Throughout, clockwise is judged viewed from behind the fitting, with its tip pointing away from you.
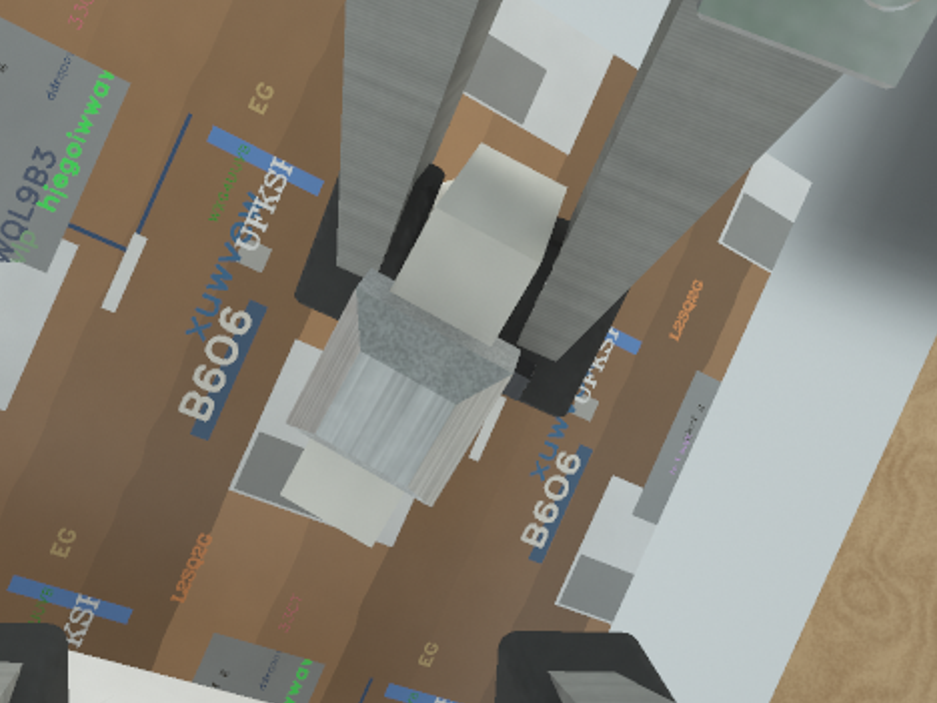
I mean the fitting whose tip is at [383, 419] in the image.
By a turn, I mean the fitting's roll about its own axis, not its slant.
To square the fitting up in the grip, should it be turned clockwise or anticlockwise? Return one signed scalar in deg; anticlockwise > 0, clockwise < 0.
-6
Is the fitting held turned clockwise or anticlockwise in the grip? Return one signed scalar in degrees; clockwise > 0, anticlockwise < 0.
-6
